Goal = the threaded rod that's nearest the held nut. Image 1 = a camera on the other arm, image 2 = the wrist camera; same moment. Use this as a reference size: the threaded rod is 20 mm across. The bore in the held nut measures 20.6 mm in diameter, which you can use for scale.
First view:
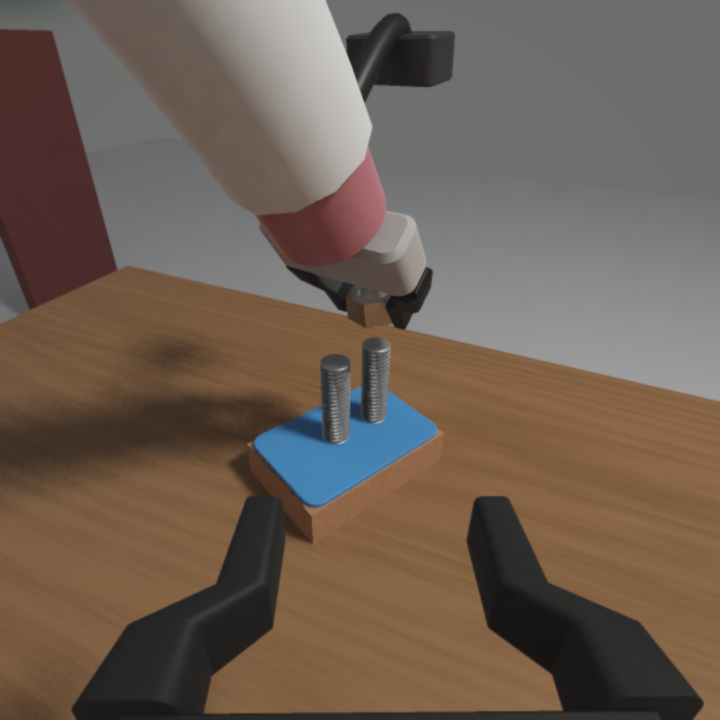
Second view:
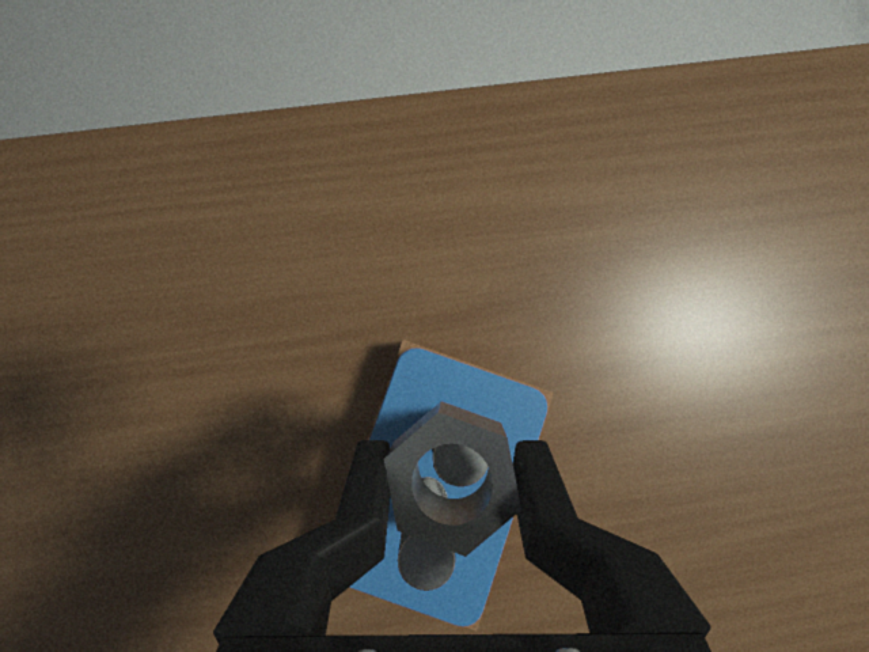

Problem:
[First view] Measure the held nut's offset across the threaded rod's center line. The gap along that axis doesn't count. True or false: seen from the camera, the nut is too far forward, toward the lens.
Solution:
False
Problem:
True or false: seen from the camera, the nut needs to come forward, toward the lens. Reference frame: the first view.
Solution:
True
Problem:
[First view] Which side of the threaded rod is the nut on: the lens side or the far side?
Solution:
the far side
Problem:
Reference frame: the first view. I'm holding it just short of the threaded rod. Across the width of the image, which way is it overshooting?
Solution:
To the left.
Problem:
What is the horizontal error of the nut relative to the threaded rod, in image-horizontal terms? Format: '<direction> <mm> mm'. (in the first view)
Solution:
left 2 mm
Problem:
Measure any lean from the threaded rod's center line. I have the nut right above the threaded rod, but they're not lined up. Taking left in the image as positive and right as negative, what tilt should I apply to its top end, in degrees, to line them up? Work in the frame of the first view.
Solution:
-5.6°
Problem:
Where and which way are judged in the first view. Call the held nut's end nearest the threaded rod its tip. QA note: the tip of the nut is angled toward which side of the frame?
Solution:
Right
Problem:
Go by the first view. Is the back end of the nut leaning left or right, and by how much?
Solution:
Left, 5.6°
